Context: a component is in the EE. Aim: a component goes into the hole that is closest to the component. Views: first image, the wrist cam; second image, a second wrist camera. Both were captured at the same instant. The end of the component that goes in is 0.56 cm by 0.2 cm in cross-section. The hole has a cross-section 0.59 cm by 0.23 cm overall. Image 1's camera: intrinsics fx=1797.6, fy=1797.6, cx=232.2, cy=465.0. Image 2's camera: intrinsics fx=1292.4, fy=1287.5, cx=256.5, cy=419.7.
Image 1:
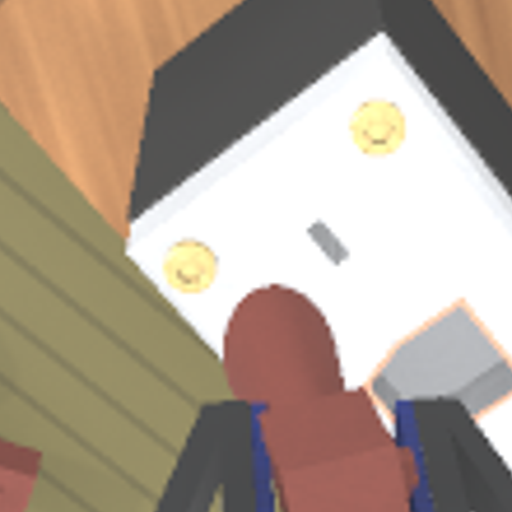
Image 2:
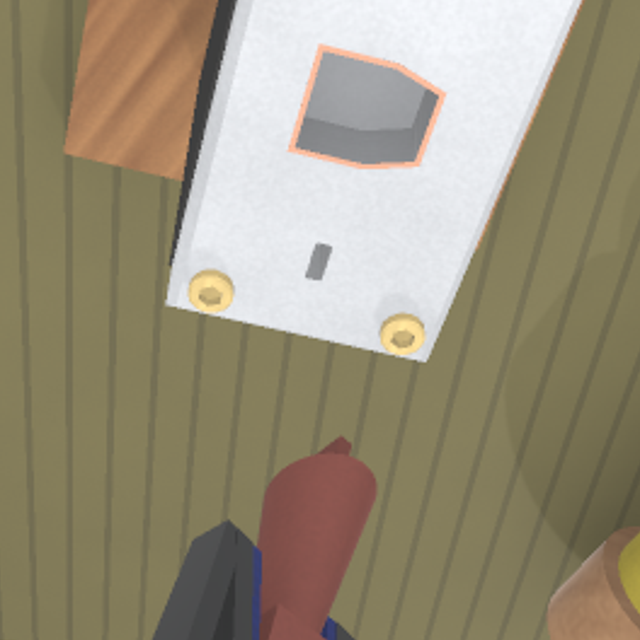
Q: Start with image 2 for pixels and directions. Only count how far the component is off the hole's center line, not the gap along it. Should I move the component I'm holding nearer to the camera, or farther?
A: I should move it nearer.
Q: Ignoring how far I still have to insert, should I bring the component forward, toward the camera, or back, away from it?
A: I should bring it forward.
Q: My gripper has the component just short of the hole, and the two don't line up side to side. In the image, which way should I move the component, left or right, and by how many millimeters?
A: Left, 2 mm
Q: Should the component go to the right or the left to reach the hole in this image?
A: The left
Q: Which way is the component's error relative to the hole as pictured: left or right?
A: Right
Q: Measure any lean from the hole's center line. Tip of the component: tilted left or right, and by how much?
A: Right by 10°
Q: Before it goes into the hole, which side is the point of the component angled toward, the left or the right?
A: It's angled toward the right.
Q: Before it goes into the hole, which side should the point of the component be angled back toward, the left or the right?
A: It should be angled back toward the left.
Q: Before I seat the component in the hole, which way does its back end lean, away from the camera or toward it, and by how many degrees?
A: Toward the camera, by 3 degrees.
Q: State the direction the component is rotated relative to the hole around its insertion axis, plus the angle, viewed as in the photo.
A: clockwise, 26°
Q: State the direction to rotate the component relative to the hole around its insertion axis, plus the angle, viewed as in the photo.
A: counterclockwise, 26°
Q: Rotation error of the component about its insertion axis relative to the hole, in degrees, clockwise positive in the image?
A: +26
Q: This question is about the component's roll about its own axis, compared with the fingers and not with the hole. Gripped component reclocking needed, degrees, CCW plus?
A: -12°
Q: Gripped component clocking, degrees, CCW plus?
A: +12°
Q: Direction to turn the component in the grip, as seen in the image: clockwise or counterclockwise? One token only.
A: clockwise
